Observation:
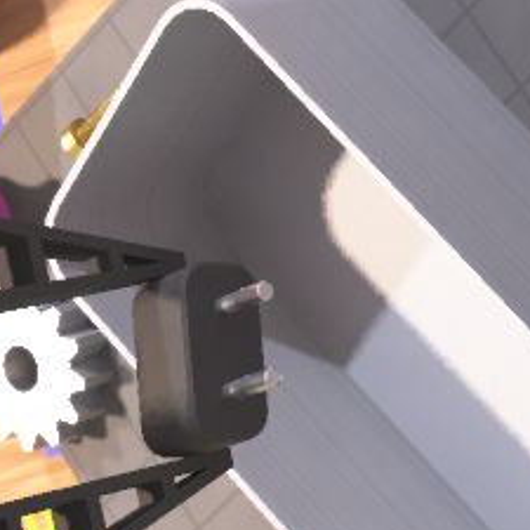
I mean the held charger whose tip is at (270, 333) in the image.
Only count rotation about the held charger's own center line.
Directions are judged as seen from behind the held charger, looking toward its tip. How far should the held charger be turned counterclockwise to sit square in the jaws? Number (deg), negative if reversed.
-10

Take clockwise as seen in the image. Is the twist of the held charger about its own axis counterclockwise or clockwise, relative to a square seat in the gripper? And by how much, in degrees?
clockwise, 10 degrees
